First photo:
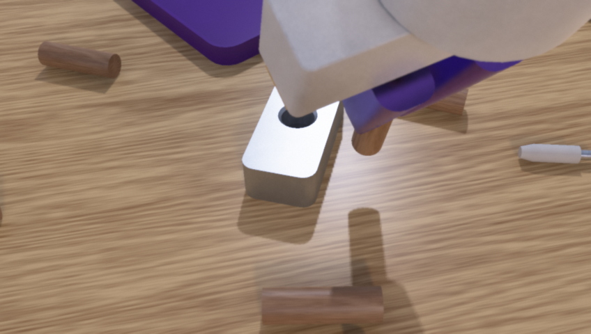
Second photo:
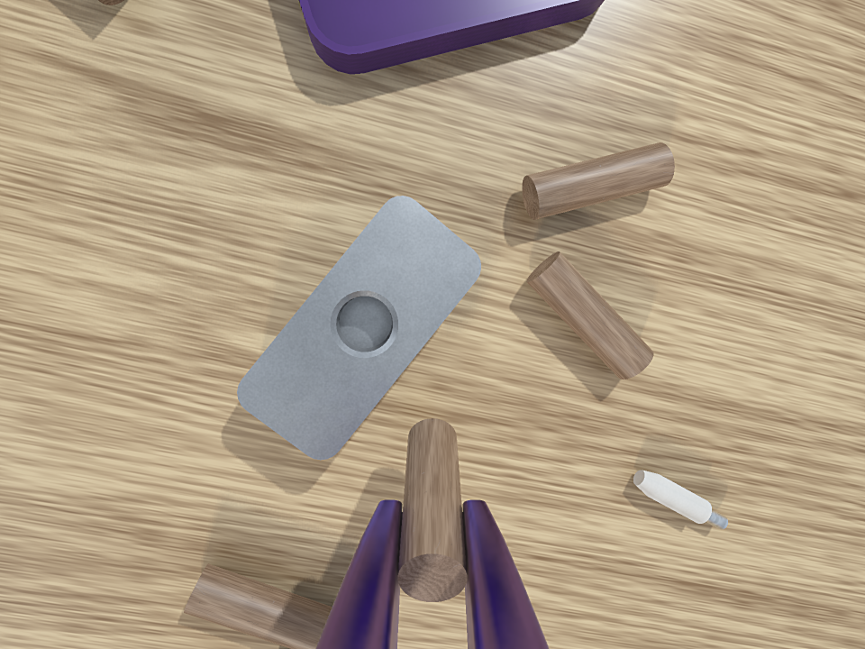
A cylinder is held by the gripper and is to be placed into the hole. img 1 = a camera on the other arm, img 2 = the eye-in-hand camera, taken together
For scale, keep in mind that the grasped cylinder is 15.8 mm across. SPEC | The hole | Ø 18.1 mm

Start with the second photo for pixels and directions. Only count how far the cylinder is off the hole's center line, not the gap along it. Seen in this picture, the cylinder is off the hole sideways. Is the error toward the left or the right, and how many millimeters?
Toward the right, 21 mm
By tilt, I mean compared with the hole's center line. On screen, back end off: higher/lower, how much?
Lower, 20.9°
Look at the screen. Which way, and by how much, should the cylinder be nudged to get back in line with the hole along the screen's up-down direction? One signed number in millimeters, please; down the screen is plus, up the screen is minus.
-37 mm
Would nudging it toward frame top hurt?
No
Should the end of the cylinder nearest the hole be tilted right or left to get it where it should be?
left
